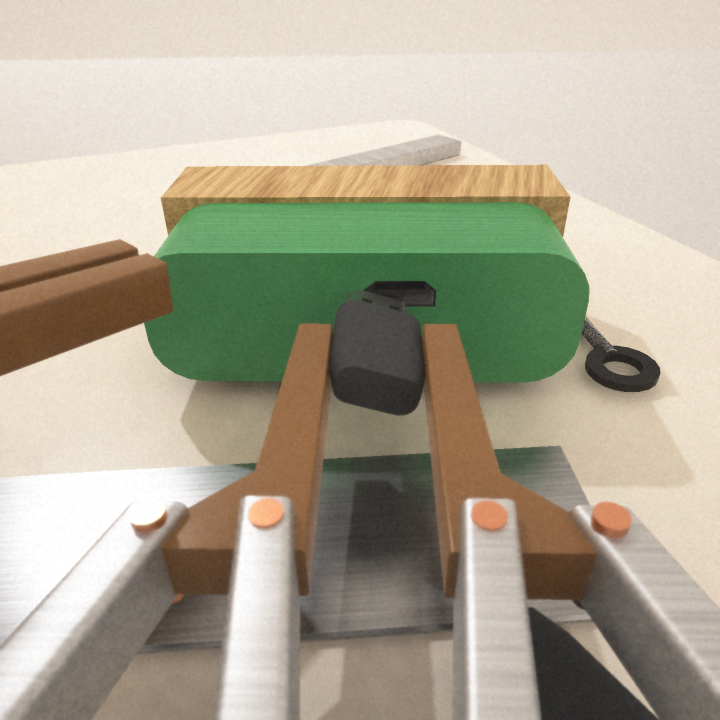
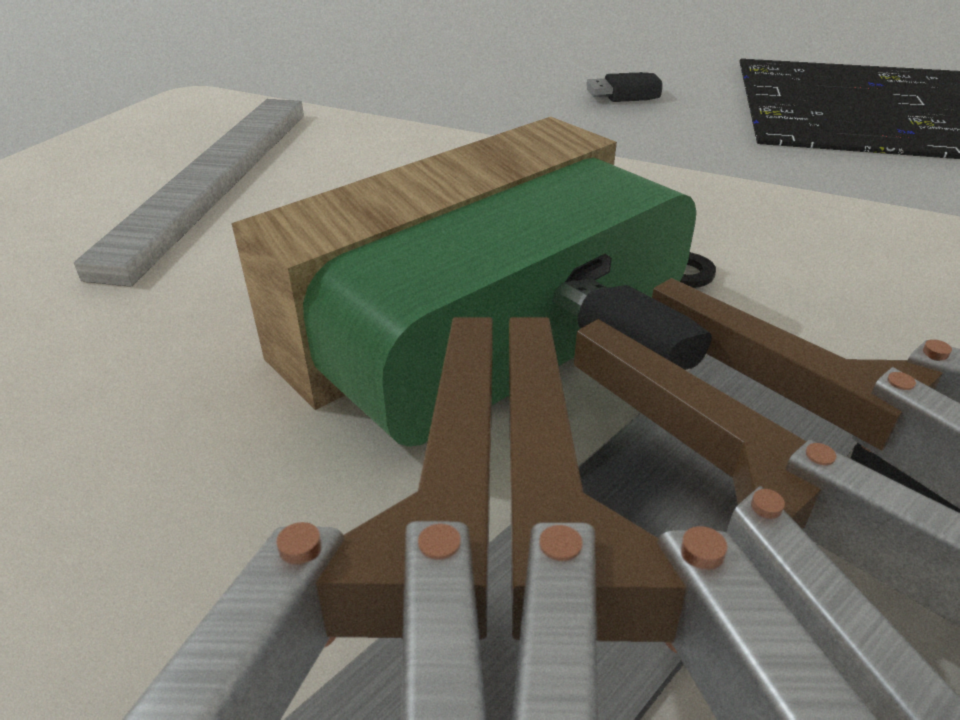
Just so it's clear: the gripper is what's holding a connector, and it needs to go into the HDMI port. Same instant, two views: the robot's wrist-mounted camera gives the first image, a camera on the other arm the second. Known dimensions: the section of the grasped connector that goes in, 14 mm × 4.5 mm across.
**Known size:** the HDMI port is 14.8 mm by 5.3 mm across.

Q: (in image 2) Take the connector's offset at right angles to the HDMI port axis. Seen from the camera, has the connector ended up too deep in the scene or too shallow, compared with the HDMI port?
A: Too shallow
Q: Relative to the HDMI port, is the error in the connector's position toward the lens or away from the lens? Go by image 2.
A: Toward the lens
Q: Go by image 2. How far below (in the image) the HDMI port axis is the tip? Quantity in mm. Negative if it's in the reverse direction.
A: 4.8
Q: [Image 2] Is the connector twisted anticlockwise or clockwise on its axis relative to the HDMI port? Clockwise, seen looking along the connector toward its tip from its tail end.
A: clockwise
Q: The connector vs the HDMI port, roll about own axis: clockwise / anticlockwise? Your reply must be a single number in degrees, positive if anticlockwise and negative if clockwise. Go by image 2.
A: -17
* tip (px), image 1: (377, 303)
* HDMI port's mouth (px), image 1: (399, 293)
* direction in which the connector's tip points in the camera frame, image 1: [0.03, -0.56, 0.83]
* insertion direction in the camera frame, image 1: [0.03, -0.56, 0.83]
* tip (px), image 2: (573, 288)
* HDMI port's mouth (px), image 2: (588, 272)
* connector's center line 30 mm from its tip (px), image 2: (680, 348)
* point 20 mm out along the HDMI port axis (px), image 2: (657, 309)
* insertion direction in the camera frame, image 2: [-0.65, -0.47, 0.60]
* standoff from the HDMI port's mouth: 0.2 mm
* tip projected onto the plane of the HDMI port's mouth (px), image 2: (573, 288)
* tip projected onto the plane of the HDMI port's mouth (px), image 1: (377, 303)
